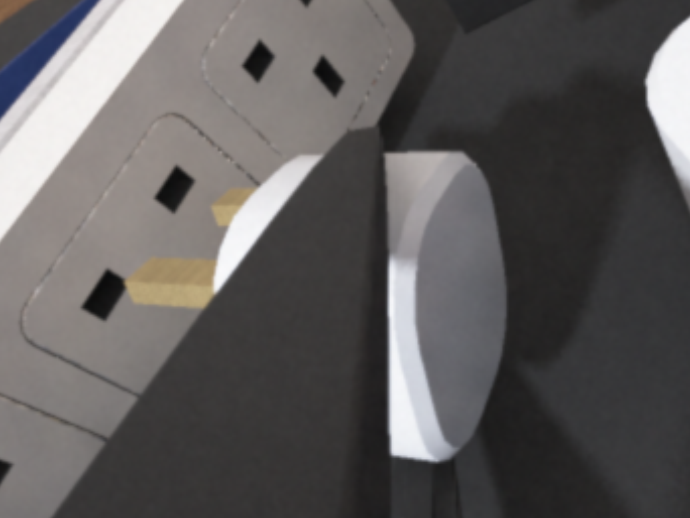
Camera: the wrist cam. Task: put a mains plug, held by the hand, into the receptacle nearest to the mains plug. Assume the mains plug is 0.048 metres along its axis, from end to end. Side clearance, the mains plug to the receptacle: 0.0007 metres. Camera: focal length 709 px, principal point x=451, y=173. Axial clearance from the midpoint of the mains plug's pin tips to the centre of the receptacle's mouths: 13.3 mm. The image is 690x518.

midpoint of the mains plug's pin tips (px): x=203, y=286
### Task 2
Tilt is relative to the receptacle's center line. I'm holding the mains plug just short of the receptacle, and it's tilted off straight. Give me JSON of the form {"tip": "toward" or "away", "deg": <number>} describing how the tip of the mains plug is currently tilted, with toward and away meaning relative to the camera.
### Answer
{"tip": "toward", "deg": 13}
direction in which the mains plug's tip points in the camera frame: [-0.94, 0.01, 0.35]
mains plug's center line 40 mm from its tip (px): x=417, y=298
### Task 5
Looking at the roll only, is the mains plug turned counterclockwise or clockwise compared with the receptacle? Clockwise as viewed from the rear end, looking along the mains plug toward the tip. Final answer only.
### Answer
clockwise
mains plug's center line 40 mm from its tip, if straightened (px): x=380, y=325
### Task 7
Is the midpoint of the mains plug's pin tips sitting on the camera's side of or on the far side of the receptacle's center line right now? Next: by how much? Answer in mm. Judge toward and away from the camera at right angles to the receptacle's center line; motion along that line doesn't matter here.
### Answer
camera's side, 3.7 mm
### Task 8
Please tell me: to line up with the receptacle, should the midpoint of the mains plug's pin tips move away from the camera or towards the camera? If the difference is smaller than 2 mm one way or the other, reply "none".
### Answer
away
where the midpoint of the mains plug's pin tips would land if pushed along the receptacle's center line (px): x=158, y=276
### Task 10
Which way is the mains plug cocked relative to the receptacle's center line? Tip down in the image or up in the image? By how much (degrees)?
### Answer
down, 7°
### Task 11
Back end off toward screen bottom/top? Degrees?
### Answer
Toward screen top, 7°
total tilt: 15°
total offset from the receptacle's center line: 4.6 mm
